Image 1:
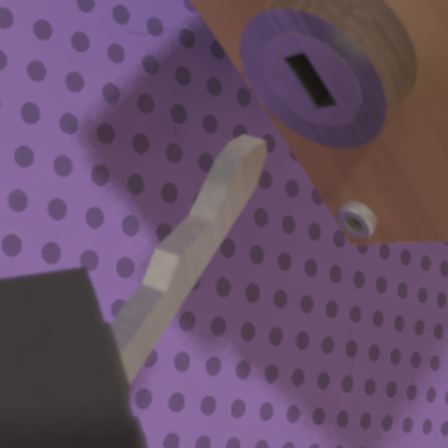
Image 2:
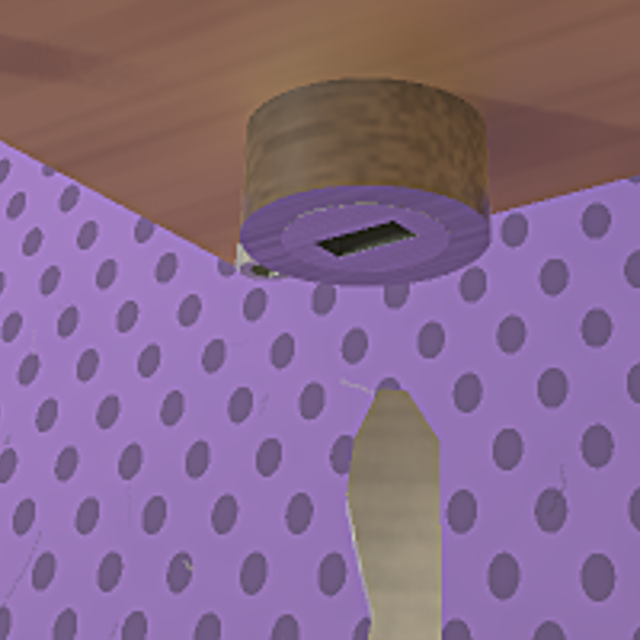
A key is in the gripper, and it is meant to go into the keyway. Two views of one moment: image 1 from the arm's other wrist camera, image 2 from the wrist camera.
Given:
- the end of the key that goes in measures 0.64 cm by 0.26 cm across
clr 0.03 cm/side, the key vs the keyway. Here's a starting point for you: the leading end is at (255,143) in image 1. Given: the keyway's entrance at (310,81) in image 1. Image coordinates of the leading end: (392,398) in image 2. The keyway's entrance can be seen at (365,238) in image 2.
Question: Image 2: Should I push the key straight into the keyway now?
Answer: Not yet. Swing the key's tail end 8 deg away from the camera, pivoting on its leading end. Roll it 33 deg counterclockwise, as seen from its tail end. Shift the key 1.9 mm left and 1.2 mm towards the camera. Then slide it straight in.
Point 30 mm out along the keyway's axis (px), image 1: (147,267)
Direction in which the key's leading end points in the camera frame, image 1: [0.52, -0.73, 0.43]
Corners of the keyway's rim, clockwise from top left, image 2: (313,242), (393,220), (418,235), (338,256)
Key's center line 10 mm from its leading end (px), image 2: (390,574)
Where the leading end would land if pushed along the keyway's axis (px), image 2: (391,245)
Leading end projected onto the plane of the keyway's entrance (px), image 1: (301,90)
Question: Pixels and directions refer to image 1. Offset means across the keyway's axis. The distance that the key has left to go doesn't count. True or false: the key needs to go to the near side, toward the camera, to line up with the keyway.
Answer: True
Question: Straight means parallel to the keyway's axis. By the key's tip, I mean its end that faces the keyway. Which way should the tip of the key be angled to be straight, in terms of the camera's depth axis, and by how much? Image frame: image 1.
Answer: Toward the camera, 5°
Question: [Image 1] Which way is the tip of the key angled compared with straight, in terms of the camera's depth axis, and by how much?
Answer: Away from the camera, 5°
